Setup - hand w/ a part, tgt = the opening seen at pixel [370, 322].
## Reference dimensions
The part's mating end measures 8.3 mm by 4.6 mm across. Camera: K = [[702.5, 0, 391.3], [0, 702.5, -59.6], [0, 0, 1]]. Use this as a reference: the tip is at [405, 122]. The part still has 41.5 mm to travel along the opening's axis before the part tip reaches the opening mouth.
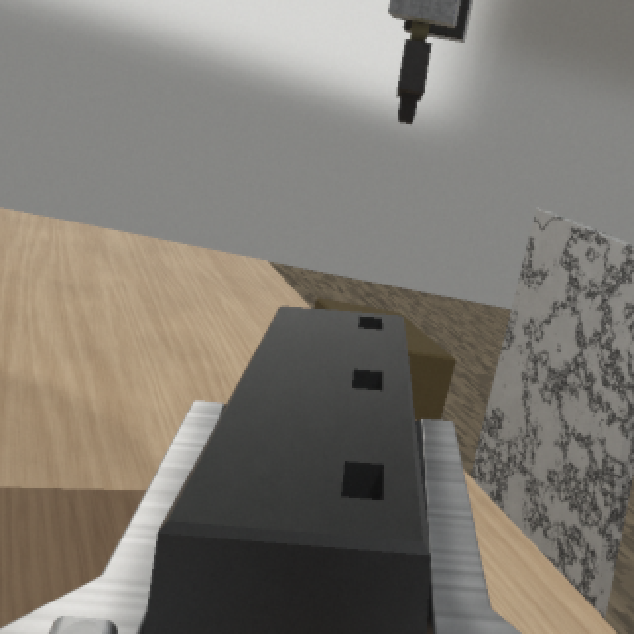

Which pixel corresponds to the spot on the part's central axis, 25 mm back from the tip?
[420, 25]

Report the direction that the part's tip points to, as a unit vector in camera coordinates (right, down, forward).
[-0.16, 0.94, -0.31]

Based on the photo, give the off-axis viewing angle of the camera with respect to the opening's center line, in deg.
75.7 deg

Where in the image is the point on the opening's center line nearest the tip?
[386, 121]

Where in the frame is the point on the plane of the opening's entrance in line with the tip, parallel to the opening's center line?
[392, 302]

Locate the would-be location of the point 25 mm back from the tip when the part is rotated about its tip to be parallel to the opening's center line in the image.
[412, 23]

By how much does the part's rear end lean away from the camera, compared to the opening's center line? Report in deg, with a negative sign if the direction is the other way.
4.3

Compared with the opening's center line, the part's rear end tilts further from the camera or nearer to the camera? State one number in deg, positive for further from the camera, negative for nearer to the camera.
4.3

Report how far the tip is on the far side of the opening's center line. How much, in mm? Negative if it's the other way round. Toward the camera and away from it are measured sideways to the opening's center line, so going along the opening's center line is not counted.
18.5

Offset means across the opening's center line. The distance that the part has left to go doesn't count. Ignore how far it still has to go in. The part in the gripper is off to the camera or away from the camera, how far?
Away from the camera, 18.5 mm.

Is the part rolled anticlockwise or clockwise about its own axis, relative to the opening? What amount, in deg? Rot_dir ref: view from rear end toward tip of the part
Hard to tell from this view: probably between 5.0 deg clockwise and 24.0 deg anticlockwise. A closer look or another angle would help.
